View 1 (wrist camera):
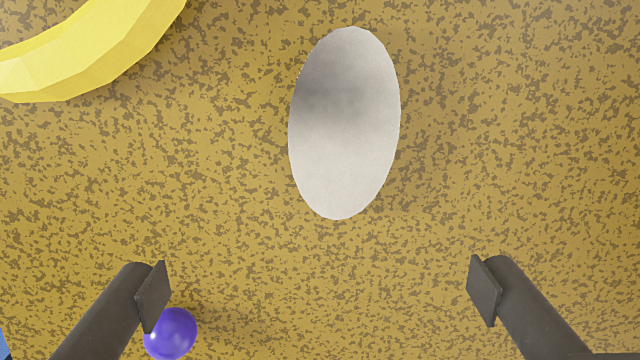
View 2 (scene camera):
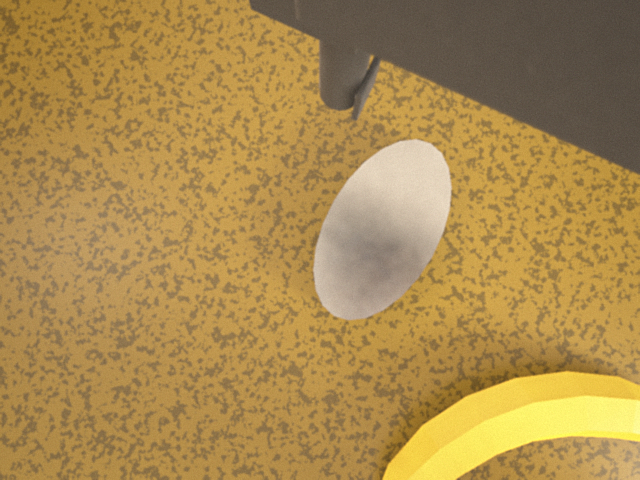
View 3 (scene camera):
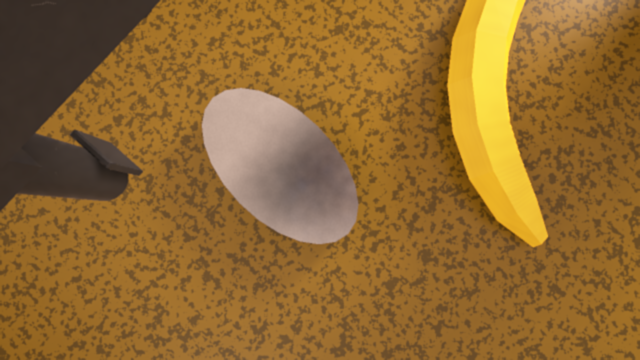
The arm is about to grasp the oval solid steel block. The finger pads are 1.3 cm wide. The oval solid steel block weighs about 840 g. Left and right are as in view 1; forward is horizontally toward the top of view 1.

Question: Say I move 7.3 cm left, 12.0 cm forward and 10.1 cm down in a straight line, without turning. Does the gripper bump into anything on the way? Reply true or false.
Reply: false
